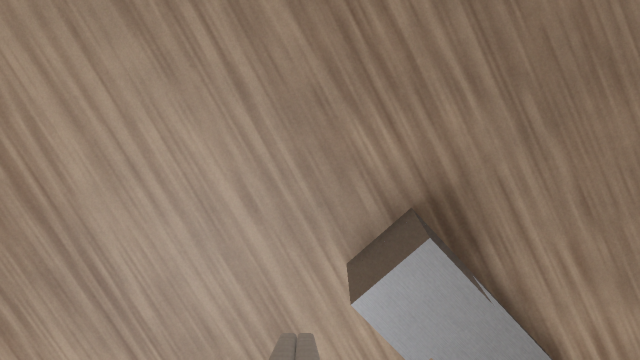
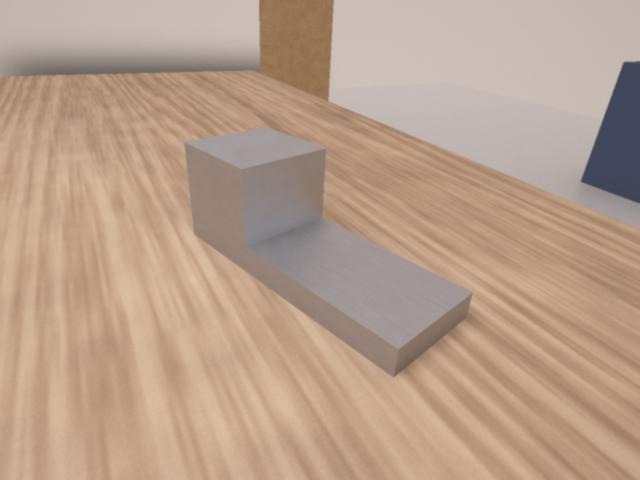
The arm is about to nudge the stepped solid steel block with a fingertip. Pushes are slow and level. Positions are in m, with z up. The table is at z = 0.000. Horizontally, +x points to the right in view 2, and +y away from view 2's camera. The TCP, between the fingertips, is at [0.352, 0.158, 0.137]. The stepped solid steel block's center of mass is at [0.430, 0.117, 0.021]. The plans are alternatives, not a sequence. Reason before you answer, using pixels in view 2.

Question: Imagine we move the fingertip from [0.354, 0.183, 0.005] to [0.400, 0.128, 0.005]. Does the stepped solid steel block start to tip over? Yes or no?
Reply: Center of mass: [283, 218]
Path: [180, 193] to [233, 234]
The push is 0.005 m up, and the edge of the base is 0.100 m past the center of mass.
Tipping takes table friction over about 20.0, and most tables have less.
Answer: No

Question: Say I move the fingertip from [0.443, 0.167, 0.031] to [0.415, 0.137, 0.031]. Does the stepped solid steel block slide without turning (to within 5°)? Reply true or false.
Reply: Center of mass: [283, 218]
Path: [310, 170] to [260, 186]
Looking along the push, its line passes 0.024 m right of the center of mass.
Pushing on the right turns it counterclockwise.
Answer: false
